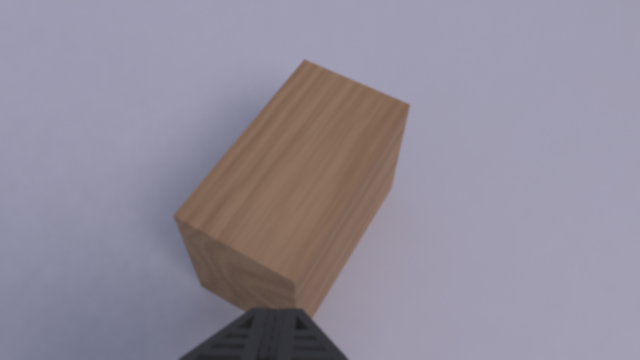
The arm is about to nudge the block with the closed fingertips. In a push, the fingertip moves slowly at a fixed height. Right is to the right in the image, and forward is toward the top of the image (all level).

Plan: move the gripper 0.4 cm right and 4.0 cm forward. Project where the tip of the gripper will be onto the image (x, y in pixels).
(294, 196)

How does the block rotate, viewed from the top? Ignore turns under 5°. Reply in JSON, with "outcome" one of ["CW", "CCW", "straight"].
{"outcome": "straight"}

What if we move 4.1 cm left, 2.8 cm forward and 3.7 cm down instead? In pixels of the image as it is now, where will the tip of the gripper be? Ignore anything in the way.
(165, 282)

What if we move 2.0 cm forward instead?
(280, 254)

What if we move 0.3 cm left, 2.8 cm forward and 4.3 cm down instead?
(277, 289)

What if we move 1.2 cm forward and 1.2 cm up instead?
(277, 263)

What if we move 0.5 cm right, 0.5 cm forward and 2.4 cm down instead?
(298, 333)
